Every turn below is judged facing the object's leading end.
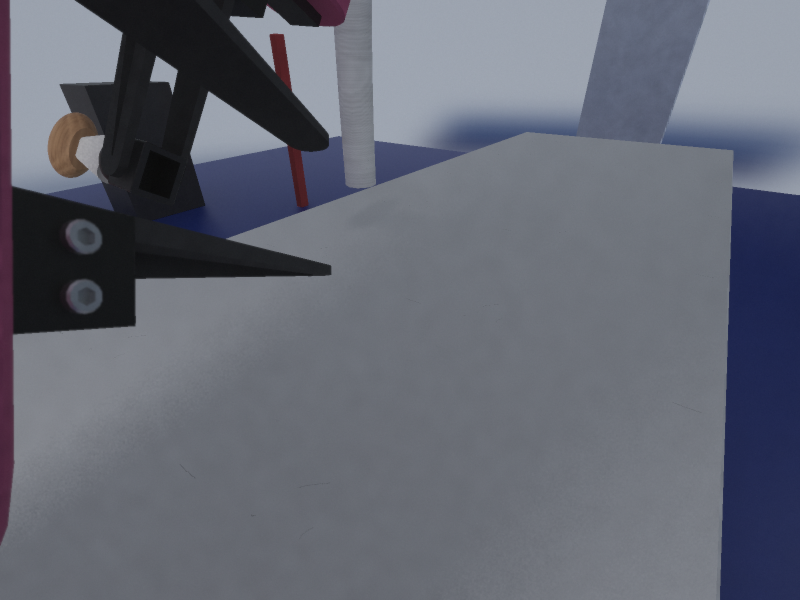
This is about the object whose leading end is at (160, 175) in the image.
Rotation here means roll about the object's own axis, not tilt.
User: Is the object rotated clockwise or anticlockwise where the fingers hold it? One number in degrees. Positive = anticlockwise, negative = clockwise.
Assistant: -5
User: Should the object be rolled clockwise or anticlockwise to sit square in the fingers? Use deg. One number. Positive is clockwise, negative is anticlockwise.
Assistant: -5
